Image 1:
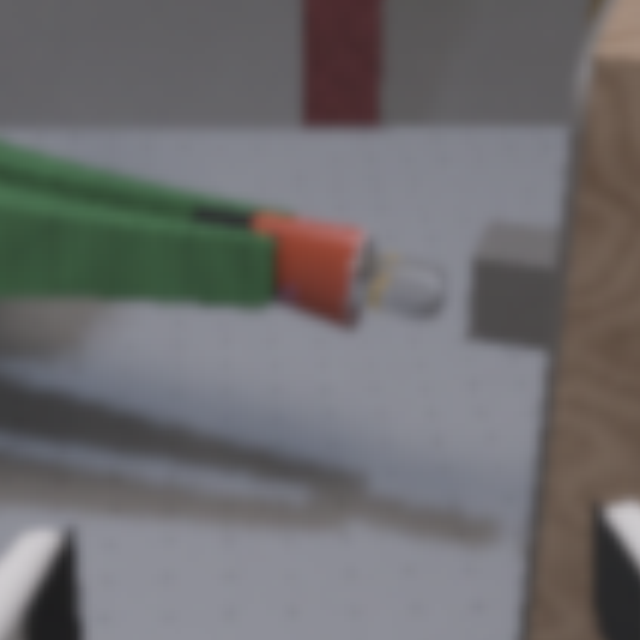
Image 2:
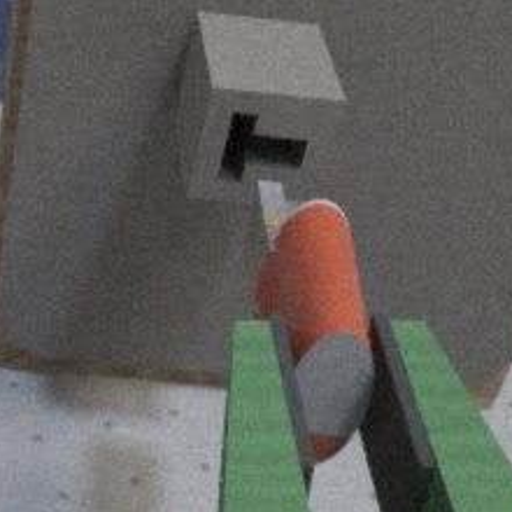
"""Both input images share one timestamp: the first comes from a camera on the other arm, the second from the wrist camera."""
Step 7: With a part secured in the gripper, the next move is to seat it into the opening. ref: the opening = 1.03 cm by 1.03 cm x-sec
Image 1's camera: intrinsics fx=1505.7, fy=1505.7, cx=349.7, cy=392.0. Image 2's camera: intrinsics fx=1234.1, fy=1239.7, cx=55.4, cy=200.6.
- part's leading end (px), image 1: (438, 303)
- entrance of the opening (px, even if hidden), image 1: (477, 279)
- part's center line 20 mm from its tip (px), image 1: (337, 276)
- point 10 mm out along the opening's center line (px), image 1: (424, 271)
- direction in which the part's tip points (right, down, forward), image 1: [0.94, 0.27, -0.22]
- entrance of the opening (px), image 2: (264, 150)
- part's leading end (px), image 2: (287, 211)
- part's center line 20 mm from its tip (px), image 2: (306, 304)
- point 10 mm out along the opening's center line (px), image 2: (275, 197)
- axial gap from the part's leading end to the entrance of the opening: 0.64 cm
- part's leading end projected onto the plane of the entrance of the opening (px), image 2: (280, 182)
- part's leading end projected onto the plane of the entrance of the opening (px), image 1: (472, 308)

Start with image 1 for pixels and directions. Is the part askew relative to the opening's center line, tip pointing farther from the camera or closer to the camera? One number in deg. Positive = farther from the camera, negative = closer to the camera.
-1

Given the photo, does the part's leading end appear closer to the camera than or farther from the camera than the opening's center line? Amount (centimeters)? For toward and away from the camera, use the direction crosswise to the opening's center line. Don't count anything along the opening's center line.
0.07 cm closer

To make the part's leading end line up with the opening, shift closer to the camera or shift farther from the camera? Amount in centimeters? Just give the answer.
0.07 cm farther

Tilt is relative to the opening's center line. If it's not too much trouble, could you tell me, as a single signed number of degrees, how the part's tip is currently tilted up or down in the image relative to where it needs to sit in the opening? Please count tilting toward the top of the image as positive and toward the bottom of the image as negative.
-7°

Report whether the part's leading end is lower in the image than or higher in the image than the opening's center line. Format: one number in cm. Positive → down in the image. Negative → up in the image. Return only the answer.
0.54

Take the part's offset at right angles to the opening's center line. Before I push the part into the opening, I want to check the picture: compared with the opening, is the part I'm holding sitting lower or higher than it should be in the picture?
lower

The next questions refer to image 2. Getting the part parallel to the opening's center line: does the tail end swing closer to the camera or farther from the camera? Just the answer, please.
farther

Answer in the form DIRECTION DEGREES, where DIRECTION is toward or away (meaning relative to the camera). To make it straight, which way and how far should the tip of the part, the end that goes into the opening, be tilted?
toward 7
